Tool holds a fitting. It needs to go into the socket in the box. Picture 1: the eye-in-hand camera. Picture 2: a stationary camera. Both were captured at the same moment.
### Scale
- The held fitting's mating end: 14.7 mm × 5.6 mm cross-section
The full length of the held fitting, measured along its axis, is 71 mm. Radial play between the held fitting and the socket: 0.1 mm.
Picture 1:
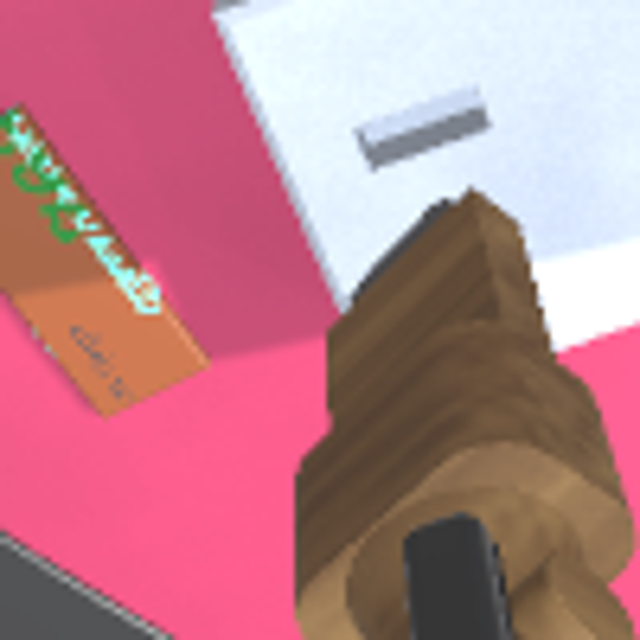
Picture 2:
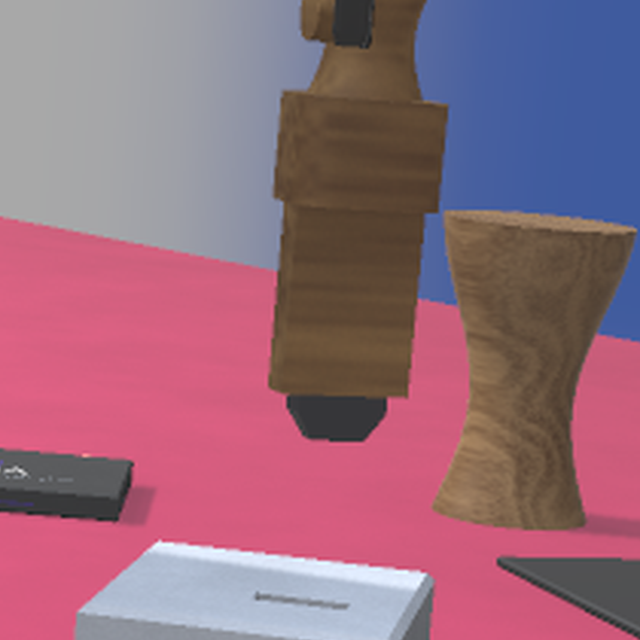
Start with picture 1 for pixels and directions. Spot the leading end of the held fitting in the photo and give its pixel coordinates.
[415, 242]

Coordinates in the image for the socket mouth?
[422, 129]

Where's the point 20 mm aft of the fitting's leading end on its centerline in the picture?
[431, 345]

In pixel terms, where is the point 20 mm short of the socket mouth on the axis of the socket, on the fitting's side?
[436, 207]

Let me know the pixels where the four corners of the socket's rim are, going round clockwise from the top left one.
[353, 129], [475, 86], [490, 129], [370, 171]

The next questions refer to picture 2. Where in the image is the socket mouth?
[301, 600]

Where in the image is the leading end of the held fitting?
[333, 439]

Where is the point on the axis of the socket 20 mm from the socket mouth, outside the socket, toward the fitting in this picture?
[312, 477]

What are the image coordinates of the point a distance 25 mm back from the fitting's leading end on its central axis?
[348, 281]

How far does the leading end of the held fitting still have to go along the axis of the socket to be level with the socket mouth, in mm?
26.4 mm

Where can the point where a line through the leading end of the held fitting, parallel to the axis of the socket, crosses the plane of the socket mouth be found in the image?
[318, 603]

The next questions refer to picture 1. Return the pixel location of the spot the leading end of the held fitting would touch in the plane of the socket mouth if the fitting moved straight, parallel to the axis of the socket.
[399, 135]

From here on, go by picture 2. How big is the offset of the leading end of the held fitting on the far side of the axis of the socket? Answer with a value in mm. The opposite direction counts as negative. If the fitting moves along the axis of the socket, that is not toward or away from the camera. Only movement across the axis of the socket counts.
-0.6

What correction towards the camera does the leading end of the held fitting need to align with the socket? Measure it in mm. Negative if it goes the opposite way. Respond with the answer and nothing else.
-0.6

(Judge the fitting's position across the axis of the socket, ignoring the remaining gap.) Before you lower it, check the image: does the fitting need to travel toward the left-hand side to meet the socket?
Yes

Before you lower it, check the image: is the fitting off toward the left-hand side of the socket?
No

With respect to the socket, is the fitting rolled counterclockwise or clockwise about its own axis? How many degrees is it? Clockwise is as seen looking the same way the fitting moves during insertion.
28.6° counterclockwise

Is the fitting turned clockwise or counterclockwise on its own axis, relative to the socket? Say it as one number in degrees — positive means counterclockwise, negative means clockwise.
28.6
